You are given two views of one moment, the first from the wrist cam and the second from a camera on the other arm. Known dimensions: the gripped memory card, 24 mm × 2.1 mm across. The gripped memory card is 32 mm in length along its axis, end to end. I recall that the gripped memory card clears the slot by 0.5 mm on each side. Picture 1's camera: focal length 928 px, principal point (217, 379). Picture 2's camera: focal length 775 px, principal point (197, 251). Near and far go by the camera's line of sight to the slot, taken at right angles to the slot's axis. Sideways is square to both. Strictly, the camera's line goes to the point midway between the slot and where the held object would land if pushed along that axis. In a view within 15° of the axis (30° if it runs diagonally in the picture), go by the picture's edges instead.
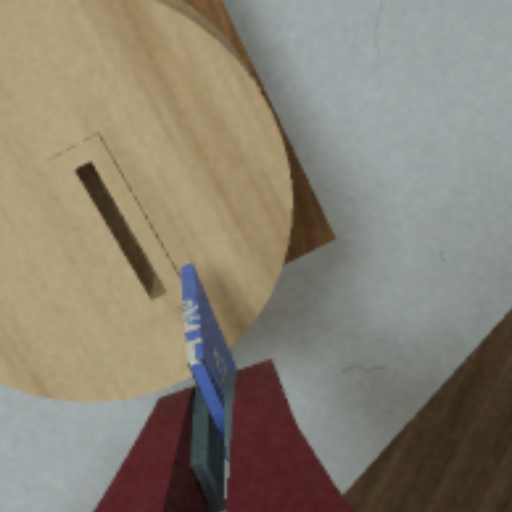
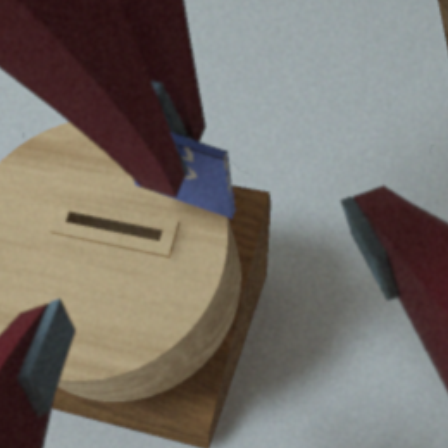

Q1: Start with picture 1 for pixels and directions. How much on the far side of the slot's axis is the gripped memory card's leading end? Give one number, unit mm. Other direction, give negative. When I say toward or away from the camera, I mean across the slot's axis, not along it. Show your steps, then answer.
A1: Picture 1: leading end at (213, 329), slot at (122, 233)
Picture 2: leading end at (184, 198), slot at (113, 226)
Let g be the gap along the axis, d the offset away from picture 1's camera, and s the offset to the right in picture 1
s ≈ 15.1 mm
In picture 1 it looks 12.0 mm out along the axis: 0.29 g + 0.94 d - 0.16 s = 12.0
In picture 2 it looks -4.2 mm out along the axis: 0.43 g - 0.89 d + 0.16 s = -4.2
Solving: g = 10.0 mm, d = 12.3 mm
Final answer: 12.3
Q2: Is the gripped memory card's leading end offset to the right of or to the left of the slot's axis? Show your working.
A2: Leading end at (213, 329), slot at (122, 233)
Gap along the axis ≈ 9.8 mm
Pushed straight in, it lands at (211, 307)
Its miss has a component of 91.5 px to the right
Scale that way ≈ 6.04 px/mm
Offset = 91.5 / 6.04 = 15.1 mm
Final answer: right
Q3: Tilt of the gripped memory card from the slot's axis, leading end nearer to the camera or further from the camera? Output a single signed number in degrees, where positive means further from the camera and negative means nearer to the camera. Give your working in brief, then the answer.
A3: Leading end at (213, 329)
20 mm back along its center line: (222, 391)
If it were straight, that would be at (218, 384)
The difference has a component of 7.5 px further from the camera
At about 6.4 px/mm, that's 7.5 / 6.4 = 1.2 mm
Its back end leans asin(1.2 / 20) = 3° that way, so its leading end points nearer to the camera
Final answer: -3
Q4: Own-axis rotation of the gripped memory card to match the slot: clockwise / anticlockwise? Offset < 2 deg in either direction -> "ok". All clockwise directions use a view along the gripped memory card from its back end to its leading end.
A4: anticlockwise
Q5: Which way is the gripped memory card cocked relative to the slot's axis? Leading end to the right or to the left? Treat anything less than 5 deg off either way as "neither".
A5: neither
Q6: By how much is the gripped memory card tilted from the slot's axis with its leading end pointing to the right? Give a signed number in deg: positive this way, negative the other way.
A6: -2
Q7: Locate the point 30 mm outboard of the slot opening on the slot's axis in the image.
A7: (110, 298)
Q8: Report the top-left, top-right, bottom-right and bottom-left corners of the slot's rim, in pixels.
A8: (74, 169), (90, 160), (167, 292), (151, 300)
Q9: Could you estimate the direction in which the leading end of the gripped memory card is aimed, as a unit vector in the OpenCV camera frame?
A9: [-0.06, -0.48, 0.87]
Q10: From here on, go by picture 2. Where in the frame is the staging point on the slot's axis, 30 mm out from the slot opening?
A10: (77, 175)
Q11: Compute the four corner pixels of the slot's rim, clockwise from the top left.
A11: (68, 211), (163, 229), (159, 241), (65, 222)
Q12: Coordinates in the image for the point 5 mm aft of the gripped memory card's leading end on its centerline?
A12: (182, 190)
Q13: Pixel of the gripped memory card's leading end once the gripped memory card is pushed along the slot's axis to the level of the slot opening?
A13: (191, 214)
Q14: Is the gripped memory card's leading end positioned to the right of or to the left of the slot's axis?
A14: right
